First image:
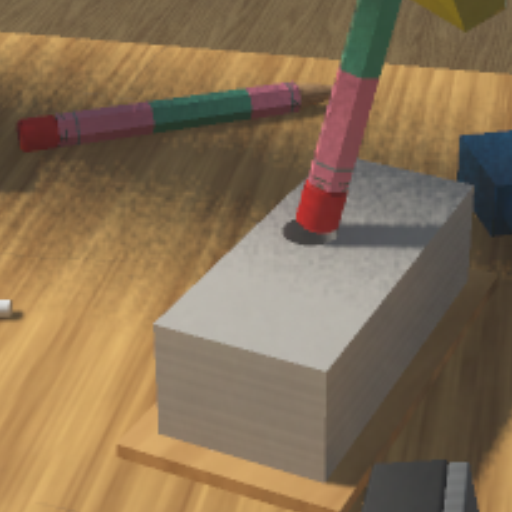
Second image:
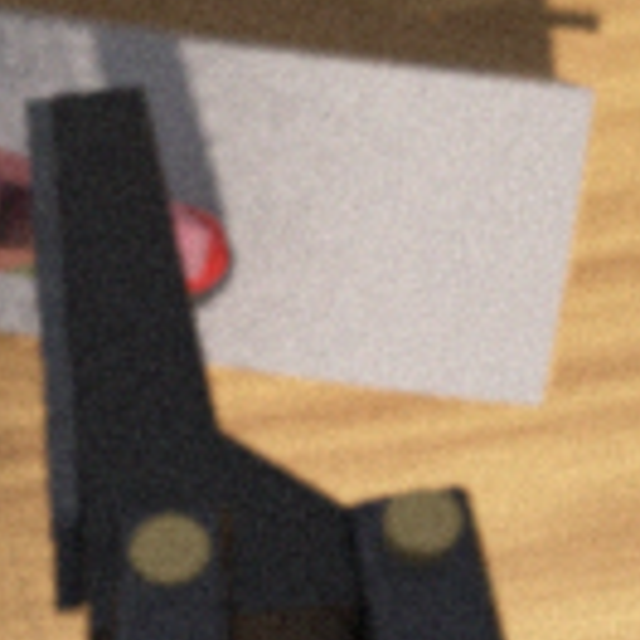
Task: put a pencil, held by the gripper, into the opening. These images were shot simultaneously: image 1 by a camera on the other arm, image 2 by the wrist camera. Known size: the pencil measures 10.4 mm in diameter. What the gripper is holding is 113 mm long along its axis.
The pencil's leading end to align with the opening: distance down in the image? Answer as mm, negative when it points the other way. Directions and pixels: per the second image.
+1.7

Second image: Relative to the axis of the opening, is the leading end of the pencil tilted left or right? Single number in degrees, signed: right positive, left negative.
+9.4

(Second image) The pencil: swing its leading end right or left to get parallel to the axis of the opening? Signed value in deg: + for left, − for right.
+9.4

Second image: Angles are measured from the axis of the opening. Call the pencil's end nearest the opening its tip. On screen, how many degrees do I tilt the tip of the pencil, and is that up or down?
11.3°, up

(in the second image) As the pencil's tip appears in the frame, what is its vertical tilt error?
Tip tilted down

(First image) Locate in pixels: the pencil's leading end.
[316, 225]

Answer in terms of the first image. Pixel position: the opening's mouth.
[310, 230]

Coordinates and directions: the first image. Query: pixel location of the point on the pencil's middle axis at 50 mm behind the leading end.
[370, 31]

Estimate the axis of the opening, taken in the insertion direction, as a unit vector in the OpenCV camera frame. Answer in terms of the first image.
[-0.07, 0.90, 0.43]

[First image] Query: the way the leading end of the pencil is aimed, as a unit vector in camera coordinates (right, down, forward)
[-0.29, 0.91, 0.30]

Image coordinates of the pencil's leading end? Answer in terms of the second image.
[189, 250]

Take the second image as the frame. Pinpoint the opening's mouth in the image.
[181, 260]

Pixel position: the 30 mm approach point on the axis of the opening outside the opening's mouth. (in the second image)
[165, 304]

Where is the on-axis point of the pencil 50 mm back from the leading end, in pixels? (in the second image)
[80, 229]

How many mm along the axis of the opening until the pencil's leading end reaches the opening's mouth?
2.5 mm

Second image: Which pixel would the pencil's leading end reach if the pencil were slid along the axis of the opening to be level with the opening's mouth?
[190, 247]

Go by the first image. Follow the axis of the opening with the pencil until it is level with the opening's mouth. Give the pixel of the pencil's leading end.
[315, 234]

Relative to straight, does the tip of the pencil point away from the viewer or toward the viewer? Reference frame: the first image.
toward

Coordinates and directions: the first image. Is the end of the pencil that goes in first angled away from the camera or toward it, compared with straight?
toward

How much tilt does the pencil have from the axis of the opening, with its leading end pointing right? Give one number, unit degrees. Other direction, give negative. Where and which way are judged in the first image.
-13.6

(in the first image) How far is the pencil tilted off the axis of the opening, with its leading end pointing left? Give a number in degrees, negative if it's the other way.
+13.6
